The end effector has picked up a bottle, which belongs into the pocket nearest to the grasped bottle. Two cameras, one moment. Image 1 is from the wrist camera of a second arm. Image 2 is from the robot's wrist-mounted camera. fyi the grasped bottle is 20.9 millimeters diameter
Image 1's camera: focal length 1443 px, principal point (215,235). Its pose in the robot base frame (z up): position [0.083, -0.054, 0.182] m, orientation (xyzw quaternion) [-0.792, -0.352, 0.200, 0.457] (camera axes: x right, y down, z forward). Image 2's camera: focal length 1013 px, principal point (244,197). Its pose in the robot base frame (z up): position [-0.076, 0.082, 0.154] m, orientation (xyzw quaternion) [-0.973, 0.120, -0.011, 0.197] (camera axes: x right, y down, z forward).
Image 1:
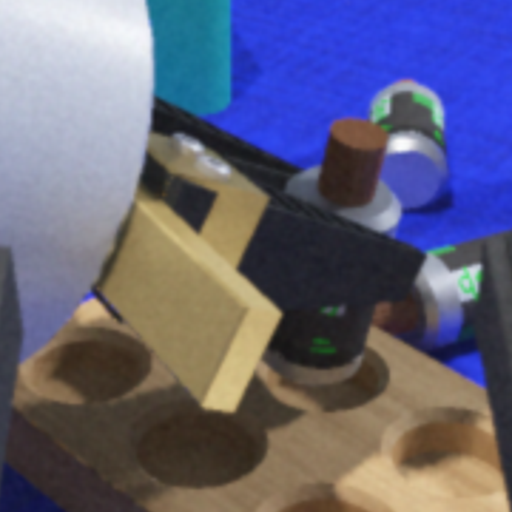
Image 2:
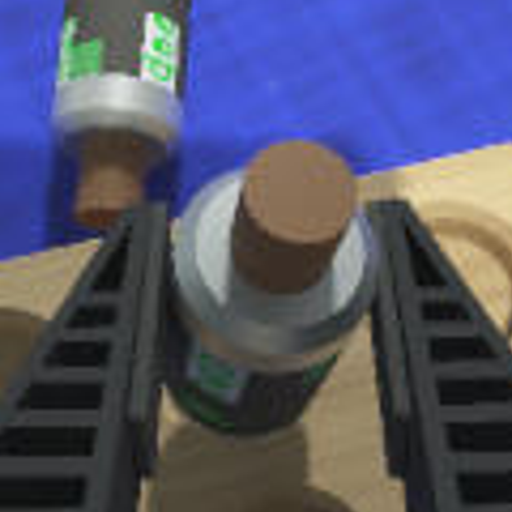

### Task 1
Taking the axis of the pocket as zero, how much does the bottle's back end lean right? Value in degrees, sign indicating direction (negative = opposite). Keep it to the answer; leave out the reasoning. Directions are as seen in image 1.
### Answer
9

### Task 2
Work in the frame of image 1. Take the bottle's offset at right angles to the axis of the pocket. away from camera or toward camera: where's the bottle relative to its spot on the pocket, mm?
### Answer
toward camera, 4.6 mm

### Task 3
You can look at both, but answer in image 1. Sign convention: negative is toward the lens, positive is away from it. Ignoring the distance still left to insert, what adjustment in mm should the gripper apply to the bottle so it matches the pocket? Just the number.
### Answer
4.6

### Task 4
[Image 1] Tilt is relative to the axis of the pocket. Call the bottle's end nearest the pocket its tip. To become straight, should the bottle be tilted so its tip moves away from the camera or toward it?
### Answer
It should be tilted so its tip moves toward the camera.

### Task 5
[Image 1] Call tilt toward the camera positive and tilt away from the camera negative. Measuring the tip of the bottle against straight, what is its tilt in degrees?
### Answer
-4°

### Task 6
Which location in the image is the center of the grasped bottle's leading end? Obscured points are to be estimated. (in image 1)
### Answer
(305,356)

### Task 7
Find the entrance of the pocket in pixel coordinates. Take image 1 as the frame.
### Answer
(322,371)

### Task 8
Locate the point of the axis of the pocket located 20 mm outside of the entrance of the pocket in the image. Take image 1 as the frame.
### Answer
(327,285)

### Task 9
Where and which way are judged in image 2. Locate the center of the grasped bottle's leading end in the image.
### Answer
(237,369)

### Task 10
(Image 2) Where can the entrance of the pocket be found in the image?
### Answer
(225,341)

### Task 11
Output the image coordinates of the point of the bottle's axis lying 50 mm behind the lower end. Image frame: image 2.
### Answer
(300,192)

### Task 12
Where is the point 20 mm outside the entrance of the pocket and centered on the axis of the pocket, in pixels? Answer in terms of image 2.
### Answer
(218,299)

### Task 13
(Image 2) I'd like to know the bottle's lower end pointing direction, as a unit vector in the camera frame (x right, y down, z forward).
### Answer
[-0.12, 0.46, 0.88]

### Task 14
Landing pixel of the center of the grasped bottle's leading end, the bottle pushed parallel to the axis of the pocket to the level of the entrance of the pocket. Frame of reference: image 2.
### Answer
(238,380)

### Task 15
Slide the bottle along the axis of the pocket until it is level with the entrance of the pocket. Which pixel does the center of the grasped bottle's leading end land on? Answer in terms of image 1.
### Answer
(304,384)

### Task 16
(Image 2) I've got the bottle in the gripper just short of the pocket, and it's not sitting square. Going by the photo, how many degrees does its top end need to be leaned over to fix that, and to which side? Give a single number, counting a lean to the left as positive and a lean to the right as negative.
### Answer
8°

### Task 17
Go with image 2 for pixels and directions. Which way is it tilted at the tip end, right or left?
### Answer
left
